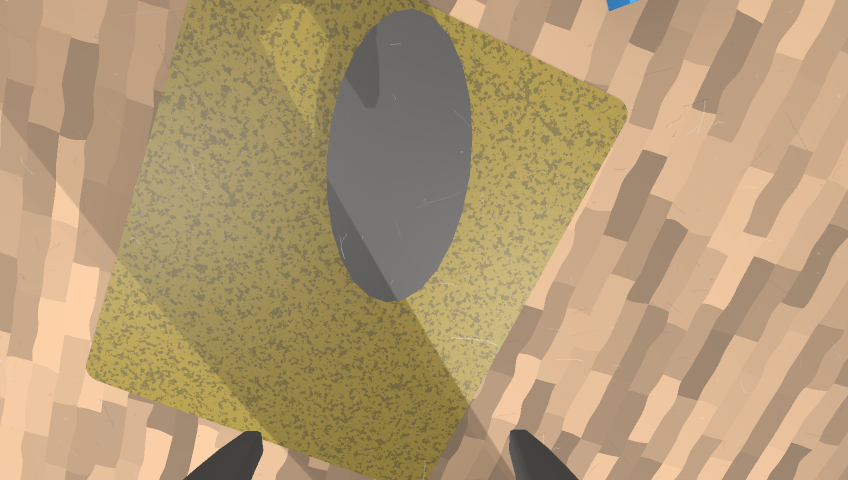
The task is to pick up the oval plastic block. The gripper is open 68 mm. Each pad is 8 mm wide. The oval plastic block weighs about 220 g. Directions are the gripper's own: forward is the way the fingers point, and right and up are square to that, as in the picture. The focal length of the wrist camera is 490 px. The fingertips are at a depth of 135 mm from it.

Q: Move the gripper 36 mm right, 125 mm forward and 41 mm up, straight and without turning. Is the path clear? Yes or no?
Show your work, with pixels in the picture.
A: Path of the gripper's tip: (386, 440) to (474, 197)
Height above the table: 167 mm to 42 mm
Nothing is in the way.
Answer: Yes

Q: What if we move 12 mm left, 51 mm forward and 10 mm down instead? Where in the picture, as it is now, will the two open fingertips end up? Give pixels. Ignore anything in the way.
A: (274, 371) and (453, 370)

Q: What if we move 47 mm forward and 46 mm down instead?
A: (310, 457) and (483, 456)
